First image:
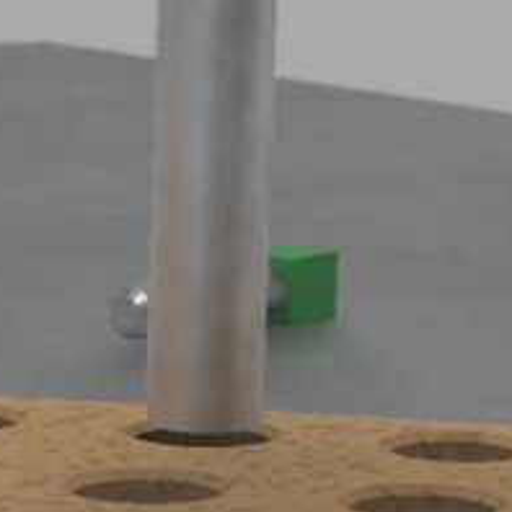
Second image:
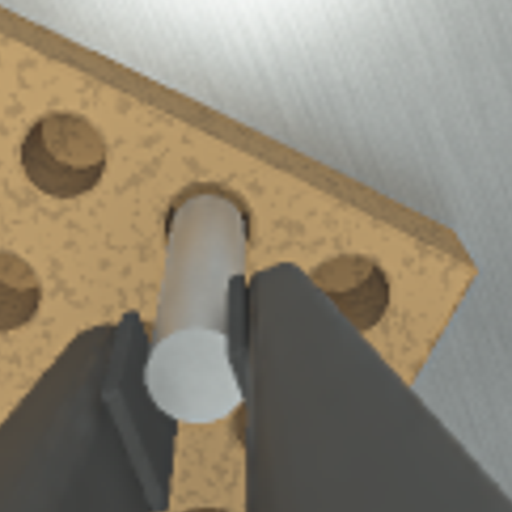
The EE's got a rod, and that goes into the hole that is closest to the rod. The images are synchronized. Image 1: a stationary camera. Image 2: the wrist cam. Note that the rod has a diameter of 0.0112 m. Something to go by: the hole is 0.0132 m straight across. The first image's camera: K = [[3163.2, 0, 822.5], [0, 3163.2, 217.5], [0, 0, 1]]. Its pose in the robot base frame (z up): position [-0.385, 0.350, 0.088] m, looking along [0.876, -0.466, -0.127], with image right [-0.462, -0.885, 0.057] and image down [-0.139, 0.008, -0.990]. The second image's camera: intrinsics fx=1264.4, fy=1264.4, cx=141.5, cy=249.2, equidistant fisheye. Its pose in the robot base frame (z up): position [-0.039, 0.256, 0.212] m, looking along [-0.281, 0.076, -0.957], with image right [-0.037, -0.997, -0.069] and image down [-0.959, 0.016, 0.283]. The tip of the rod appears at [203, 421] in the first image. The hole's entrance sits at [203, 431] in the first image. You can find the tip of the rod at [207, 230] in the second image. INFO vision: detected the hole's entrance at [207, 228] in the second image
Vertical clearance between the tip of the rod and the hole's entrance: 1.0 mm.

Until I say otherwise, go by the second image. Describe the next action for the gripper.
It's lined up and straight, so push it straight in.
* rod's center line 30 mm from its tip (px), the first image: [213, 113]
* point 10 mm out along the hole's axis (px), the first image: [206, 330]
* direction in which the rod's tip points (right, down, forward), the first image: [-0.06, 0.99, 0.13]
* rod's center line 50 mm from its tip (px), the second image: [199, 346]
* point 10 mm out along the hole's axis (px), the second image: [206, 246]
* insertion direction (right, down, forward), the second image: [0.07, -0.28, 0.96]
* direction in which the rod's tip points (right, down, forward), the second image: [0.07, -0.28, 0.96]
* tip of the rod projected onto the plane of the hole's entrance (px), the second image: [207, 228]
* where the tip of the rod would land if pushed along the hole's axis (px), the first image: [203, 431]
